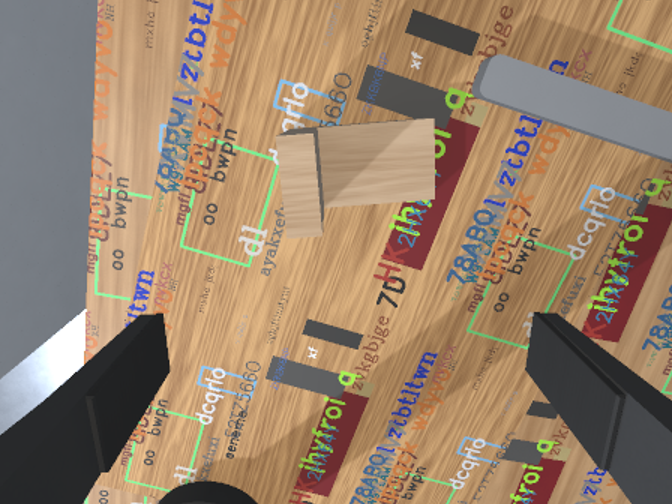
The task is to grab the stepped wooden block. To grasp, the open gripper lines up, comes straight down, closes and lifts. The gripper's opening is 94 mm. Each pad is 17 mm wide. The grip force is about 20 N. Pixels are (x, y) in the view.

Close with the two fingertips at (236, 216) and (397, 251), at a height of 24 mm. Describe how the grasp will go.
A finger catches its edge, and pushes it aside.
